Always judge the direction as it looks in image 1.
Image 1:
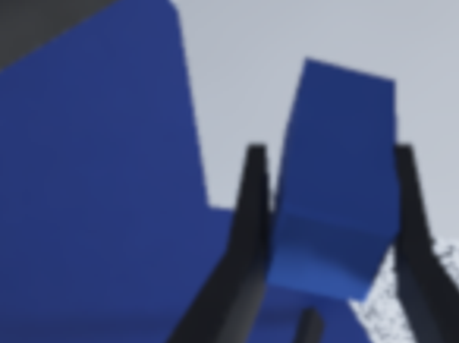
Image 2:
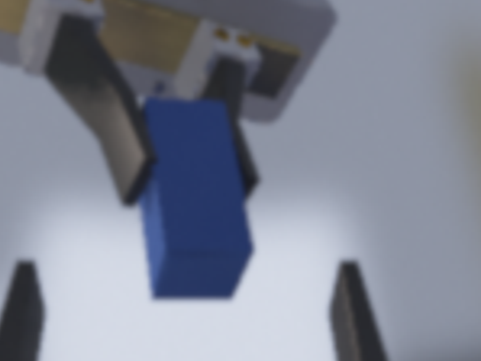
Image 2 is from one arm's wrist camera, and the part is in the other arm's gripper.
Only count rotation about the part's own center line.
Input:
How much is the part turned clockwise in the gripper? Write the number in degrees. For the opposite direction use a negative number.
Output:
15

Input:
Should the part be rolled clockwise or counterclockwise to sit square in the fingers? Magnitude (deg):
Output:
counterclockwise, 15°
